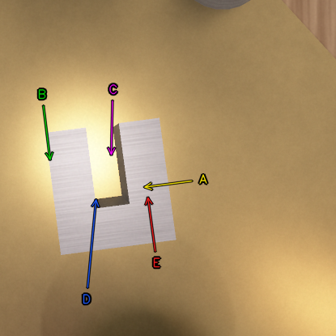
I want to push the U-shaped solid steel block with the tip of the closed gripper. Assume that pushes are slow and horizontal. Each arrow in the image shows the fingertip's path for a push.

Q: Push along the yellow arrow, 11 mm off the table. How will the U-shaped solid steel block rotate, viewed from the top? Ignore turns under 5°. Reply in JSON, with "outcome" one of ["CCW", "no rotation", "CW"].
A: {"outcome": "no rotation"}
